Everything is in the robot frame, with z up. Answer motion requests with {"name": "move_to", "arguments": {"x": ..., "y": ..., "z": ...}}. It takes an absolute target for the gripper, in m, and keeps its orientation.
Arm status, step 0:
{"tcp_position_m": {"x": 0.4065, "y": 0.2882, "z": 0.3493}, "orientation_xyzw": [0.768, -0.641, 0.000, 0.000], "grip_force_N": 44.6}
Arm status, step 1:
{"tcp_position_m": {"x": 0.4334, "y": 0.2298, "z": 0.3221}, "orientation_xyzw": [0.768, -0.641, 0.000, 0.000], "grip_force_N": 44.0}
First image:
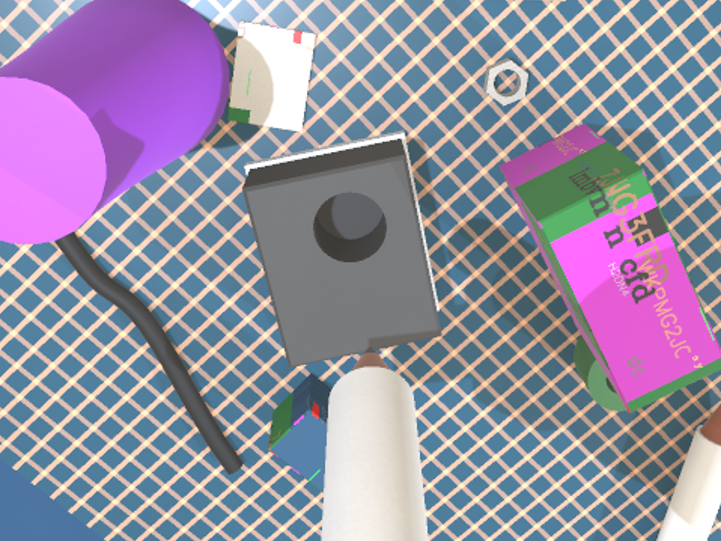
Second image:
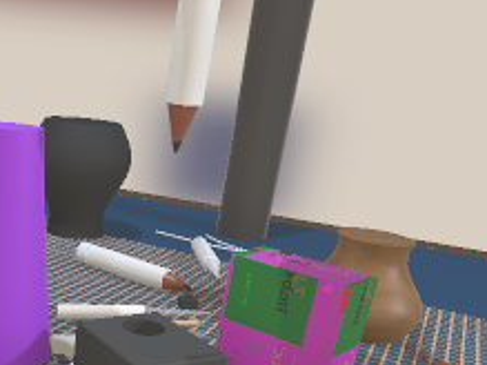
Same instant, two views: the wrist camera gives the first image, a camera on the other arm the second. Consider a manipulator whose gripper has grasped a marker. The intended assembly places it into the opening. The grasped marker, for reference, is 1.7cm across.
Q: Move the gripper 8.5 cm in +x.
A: {"name": "move_to", "arguments": {"x": 0.5184, "y": 0.2298, "z": 0.3221}}
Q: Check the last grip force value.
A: 44.0 N
